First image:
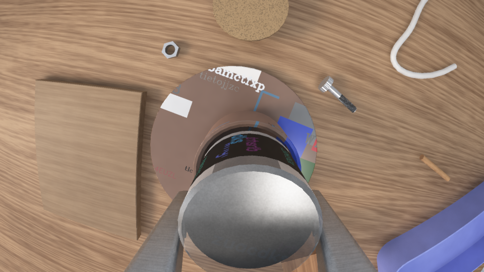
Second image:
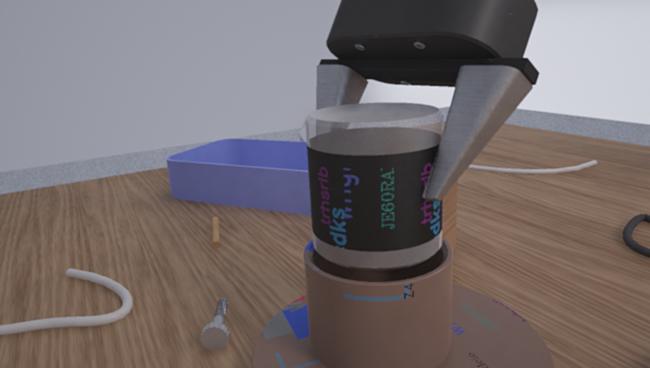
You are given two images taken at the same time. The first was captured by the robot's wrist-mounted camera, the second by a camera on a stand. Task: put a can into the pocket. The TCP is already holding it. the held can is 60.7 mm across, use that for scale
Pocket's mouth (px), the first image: [247, 174]
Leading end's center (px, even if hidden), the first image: [248, 177]
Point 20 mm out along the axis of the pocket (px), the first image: [247, 188]
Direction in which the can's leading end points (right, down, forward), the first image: [0.00, -0.23, 0.97]
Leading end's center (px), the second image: [376, 243]
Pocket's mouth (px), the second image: [377, 248]
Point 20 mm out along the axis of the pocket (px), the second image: [375, 209]
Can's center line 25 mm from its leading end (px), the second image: [375, 193]
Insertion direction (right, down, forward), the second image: [0.05, 0.96, 0.29]
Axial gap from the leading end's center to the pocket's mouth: 3 mm
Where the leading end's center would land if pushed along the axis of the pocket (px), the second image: [376, 248]
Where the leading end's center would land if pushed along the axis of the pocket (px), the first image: [248, 175]

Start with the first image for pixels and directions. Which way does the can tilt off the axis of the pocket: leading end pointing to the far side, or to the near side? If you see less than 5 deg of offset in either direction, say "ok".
ok
